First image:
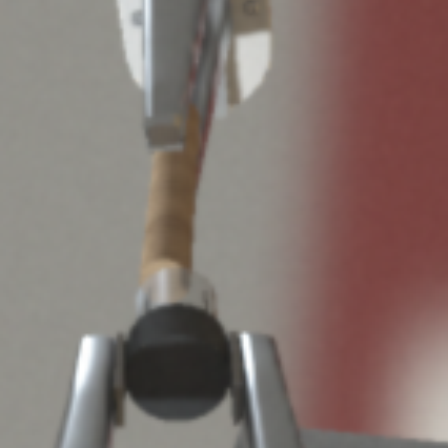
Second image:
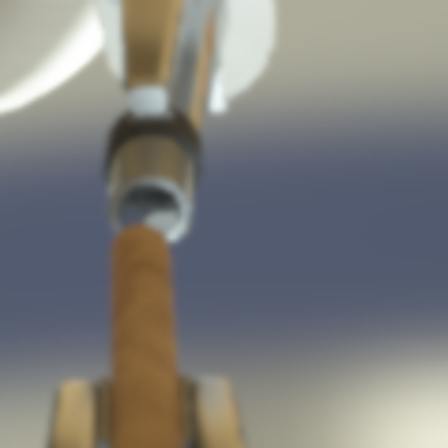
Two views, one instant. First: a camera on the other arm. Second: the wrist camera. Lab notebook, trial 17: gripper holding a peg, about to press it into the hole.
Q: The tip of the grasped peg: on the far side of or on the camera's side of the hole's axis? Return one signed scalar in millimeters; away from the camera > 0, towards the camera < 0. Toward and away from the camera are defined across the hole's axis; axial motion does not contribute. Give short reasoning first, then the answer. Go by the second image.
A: The second image: tip at (140, 250), hole at (149, 212)
The first image: tip at (165, 282), hole at (176, 300)
Let g be the gap along the axis, d the offset away from the second image's camera, and s the offset to the right in the second image
s ≈ -0.9 mm
In the second image it looks 6.1 mm out along the axis: 0.5 g + 0.87 d = 6.1
In the first image it looks 3.3 mm out along the axis: 0.52 g - 0.17 d + 0.84 s = 3.3
Solving: g = 8.5 mm, d = 2.1 mm
Final answer: 2.1

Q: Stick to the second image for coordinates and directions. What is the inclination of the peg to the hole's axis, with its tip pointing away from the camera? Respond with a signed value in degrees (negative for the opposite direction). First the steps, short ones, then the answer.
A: Tip at (140, 250)
50 mm back along its center line: (145, 428)
If it were straight, that would be at (124, 445)
The difference has a component of 17.7 px towards the camera
At about 5.95 px/mm, that's 17.7 / 5.95 = 3.0 mm
Its tail end leans asin(3.0 / 50) = 3° that way, so its tip points away from the camera
Final answer: 3

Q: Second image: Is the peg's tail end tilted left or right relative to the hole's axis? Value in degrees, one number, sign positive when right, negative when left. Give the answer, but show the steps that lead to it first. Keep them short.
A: Tip at (140, 250)
50 mm back along its center line: (145, 428)
If it were straight, that would be at (124, 445)
The difference has a component of 19.8 px right
At about 7.65 px/mm, that's 19.8 / 7.65 = 2.6 mm
Its tail end leans asin(2.6 / 50) = 3° that way, so its tip points left
Final answer: 3
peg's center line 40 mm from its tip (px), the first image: (174, 173)
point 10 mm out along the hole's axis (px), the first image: (176, 271)
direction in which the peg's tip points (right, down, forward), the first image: [-0.01, 0.58, -0.81]
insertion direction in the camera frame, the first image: [0.03, 0.53, -0.85]
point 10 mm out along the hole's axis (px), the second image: (146, 243)
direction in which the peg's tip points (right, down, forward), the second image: [-0.01, -0.51, 0.86]
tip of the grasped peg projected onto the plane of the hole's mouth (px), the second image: (142, 223)
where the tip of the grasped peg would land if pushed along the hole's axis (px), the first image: (165, 306)

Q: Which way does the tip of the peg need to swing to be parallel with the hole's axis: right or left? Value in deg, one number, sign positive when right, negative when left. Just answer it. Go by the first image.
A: 3

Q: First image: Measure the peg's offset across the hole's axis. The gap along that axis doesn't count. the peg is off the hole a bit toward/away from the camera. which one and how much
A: away, 1.3 mm

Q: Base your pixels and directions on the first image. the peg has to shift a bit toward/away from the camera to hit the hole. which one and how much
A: toward, 1.3 mm
